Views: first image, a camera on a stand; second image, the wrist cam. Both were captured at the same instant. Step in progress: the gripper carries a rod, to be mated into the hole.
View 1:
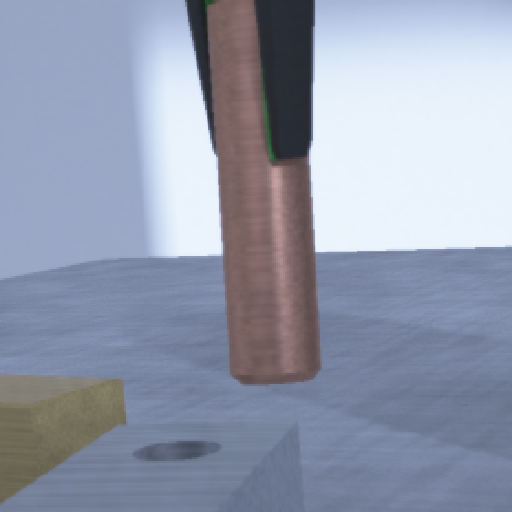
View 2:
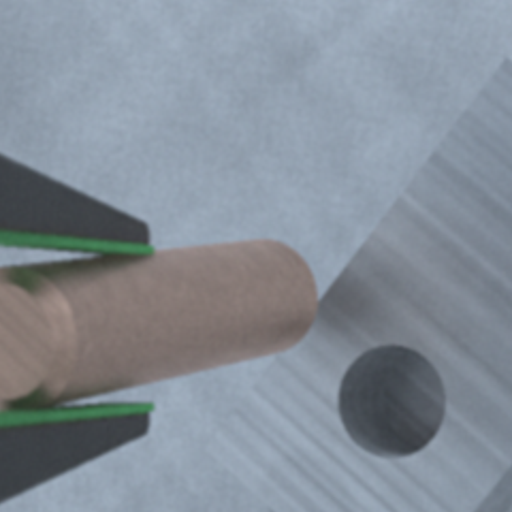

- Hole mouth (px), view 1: (177, 450)
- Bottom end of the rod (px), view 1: (276, 381)
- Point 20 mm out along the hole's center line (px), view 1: (165, 315)
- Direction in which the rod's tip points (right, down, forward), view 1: [0.06, 0.99, 0.11]
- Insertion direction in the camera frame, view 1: [0.07, 0.98, 0.21]
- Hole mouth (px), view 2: (391, 401)
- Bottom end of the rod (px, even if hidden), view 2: (270, 295)
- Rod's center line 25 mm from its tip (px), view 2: (162, 314)
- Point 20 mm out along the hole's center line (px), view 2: (331, 408)
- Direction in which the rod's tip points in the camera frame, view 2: [0.34, -0.09, 0.94]
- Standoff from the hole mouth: 10.2 mm
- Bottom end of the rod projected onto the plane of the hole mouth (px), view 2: (303, 297)
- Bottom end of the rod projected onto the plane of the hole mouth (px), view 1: (281, 451)
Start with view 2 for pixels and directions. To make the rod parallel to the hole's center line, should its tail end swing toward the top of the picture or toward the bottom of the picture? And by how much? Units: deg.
5° up
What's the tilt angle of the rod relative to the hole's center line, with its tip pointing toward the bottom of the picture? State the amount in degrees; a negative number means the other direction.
-5
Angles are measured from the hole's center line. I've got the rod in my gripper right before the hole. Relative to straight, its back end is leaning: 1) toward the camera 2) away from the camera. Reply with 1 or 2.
2
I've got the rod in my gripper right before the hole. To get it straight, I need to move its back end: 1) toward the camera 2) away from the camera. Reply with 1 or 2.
1
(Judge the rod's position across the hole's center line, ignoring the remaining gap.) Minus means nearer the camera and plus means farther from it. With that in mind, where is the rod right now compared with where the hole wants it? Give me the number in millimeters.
+10.6 mm
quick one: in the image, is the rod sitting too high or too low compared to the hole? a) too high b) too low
a
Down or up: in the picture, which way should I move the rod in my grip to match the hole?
down
